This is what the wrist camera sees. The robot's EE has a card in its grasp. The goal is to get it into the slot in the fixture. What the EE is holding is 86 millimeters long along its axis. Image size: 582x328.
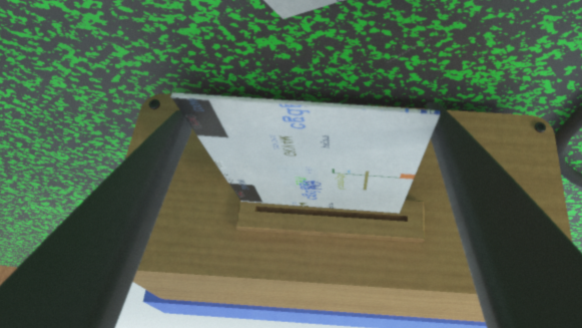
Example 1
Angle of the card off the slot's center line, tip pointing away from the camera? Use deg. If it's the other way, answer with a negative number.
4.2

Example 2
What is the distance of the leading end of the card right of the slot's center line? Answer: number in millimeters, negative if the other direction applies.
-4

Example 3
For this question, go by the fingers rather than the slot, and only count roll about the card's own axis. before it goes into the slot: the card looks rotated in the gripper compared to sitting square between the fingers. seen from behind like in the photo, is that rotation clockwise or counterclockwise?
clockwise

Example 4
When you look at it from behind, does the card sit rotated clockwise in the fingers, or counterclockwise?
clockwise

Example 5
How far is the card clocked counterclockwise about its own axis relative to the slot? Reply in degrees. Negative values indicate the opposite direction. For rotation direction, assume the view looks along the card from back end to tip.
-0.5

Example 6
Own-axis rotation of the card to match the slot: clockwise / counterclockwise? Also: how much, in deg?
Counterclockwise, 0.5°

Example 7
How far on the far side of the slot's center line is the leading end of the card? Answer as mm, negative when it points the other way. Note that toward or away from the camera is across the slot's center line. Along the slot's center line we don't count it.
-1
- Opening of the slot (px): [331, 213]
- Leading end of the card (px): [319, 205]
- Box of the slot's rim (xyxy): [255, 206, 406, 221]
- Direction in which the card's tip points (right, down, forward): [0.00, 0.48, 0.88]
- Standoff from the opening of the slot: 12 mm
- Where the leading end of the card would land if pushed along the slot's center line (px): [320, 216]
